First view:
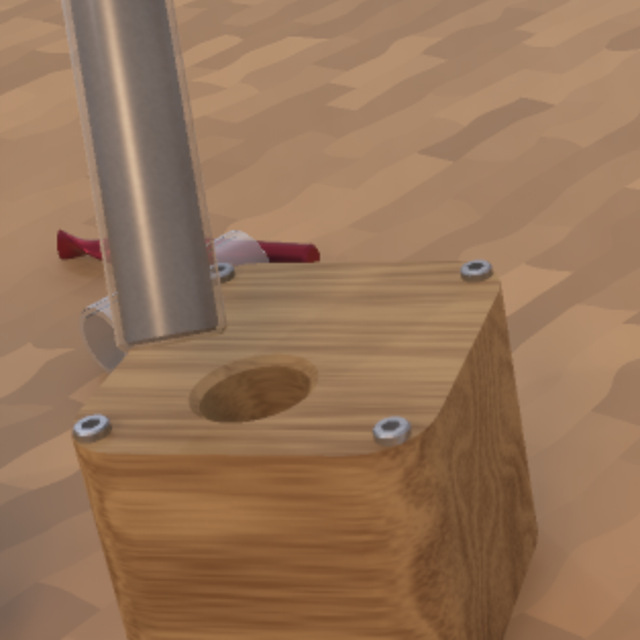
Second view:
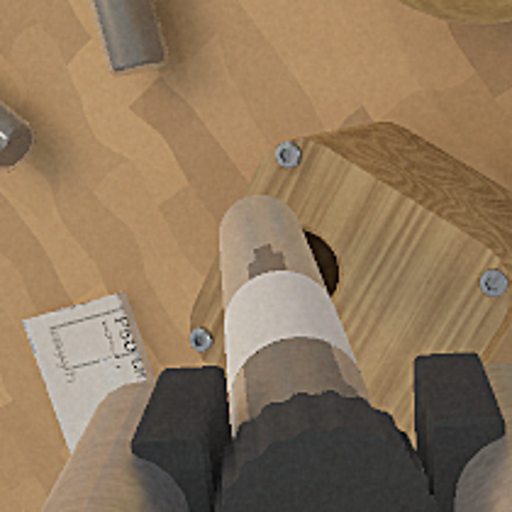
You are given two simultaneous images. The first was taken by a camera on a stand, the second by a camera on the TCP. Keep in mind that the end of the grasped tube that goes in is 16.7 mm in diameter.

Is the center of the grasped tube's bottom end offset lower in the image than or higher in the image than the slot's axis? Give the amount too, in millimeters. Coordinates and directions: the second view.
11 mm higher
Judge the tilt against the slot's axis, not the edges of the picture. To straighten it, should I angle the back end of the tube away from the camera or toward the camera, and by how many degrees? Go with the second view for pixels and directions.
Away from the camera, 25 degrees
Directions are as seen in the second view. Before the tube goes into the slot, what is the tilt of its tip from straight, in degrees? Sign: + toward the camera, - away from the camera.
-25°
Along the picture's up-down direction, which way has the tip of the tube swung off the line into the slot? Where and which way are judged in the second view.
Upward
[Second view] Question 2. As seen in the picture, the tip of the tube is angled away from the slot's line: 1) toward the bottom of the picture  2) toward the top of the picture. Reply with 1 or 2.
2
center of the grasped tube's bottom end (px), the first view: [173, 342]
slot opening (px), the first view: [254, 387]
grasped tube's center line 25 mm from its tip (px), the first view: [147, 183]
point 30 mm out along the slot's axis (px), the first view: [216, 219]
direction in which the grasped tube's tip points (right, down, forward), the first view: [0.19, 0.98, -0.09]
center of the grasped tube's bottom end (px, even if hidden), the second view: [259, 234]
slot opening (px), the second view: [299, 271]
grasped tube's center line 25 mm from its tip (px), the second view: [267, 266]
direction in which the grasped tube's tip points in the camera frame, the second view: [-0.10, -0.34, 0.93]
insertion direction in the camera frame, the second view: [0.39, -0.27, 0.88]
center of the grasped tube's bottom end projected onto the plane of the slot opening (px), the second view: [285, 224]
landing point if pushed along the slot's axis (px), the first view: [190, 412]
